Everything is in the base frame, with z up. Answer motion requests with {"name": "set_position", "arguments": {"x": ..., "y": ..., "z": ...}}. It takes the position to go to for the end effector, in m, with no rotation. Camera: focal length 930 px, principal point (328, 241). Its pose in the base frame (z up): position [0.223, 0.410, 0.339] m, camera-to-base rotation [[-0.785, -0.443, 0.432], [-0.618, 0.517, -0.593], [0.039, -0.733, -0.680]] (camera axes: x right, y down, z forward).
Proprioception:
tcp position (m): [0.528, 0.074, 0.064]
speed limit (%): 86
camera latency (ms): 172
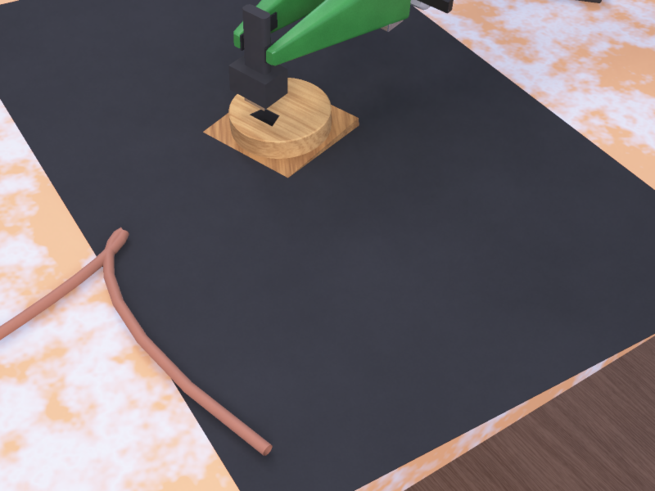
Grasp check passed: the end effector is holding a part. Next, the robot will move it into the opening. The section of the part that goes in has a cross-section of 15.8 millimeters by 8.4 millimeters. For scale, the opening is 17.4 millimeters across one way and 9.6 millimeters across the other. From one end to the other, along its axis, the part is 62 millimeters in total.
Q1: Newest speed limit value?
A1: 86%
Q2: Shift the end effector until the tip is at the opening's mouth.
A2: {"name": "set_position", "arguments": {"x": 0.524, "y": 0.072, "z": 0.055}}
